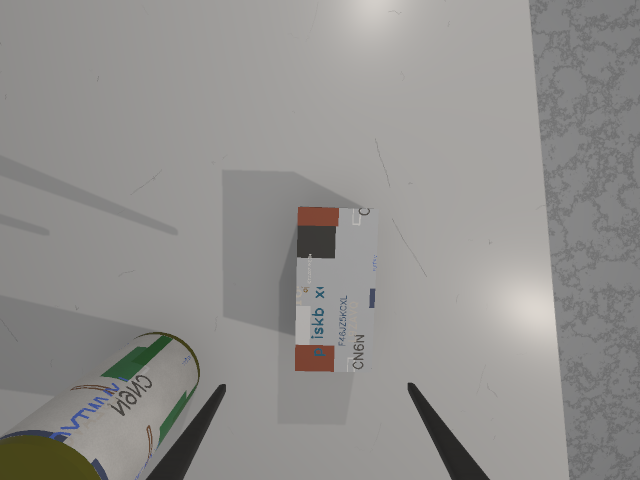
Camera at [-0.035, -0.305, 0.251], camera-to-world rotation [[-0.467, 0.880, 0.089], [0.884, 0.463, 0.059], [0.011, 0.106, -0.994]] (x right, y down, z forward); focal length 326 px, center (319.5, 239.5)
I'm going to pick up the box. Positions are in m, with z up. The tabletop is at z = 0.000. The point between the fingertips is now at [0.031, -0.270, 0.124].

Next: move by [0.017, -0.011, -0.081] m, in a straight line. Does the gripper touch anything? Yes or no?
Yes
